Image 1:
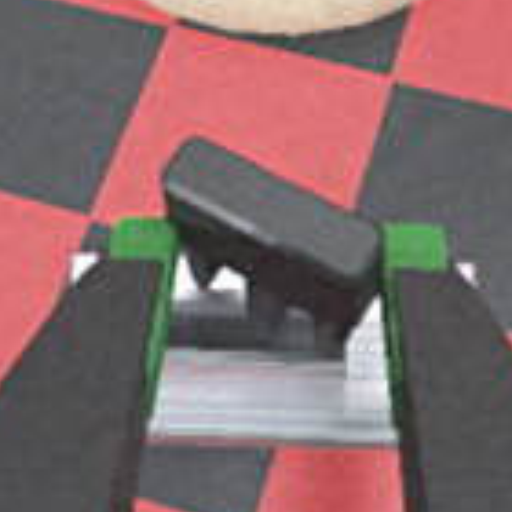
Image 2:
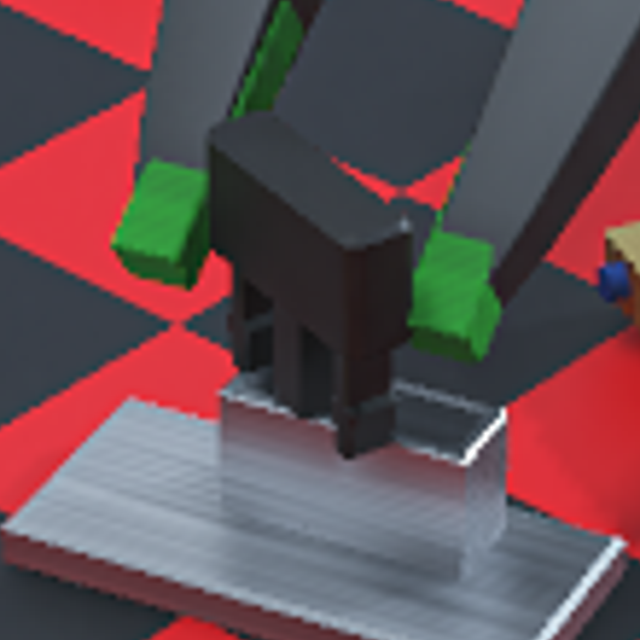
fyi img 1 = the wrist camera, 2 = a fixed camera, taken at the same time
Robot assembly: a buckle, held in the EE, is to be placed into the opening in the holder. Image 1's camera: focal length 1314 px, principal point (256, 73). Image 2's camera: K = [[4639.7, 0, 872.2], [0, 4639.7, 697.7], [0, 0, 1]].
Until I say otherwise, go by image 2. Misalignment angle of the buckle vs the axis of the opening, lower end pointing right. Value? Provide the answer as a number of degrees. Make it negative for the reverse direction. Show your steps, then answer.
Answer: Lower end at (312, 403)
30 mm back along its center line: (307, 200)
If it were straight, that would be at (308, 200)
The difference has a component of 1.0 px left
At about 8.23 px/mm, that's 1.0 / 8.23 = 0.1 mm
Its top leans asin(0.1 / 30) = 0° that way
=> 0
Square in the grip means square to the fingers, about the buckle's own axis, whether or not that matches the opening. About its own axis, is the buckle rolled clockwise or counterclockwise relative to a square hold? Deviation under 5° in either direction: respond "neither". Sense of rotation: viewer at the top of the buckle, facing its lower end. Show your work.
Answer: Across its lower end, its midline runs from (288, 412) to (335, 394)
Square in the fingers, that would run from (298, 417) to (325, 388)
So it's rolled about 29° clockwise
=> clockwise
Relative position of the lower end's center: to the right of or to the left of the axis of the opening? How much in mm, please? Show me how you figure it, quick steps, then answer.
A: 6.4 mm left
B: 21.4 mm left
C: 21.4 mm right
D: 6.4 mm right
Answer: Lower end at (312, 403), opening at (362, 400)
Gap along the axis ≈ 0.2 mm
Pushed straight in, it lands at (312, 404)
Its miss has a component of 50.8 px left
Scale that way ≈ 7.96 px/mm
Offset = 50.8 / 7.96 = 6.4 mm
=> A
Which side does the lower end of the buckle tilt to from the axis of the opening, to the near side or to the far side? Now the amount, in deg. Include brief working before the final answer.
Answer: Lower end at (312, 403)
30 mm back along its center line: (307, 200)
If it were straight, that would be at (308, 200)
The difference has a component of 0.3 px to the far side
At about 4.36 px/mm, that's 0.3 / 4.36 = 0.1 mm
Its top leans asin(0.1 / 30) = 0° that way
=> 0°
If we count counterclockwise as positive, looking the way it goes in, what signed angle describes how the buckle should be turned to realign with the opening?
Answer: 29°
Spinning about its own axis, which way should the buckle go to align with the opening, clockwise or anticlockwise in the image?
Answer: It should go anticlockwise.
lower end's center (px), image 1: (272, 304)
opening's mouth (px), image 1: (238, 325)
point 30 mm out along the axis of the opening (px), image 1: (231, 239)
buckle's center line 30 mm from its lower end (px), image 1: (270, 217)
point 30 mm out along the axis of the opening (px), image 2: (361, 198)
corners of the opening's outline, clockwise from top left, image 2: (270, 353), (486, 414), (456, 449), (239, 387)
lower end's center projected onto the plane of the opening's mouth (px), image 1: (272, 305)
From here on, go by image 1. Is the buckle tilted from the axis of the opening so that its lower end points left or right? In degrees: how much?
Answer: 0°
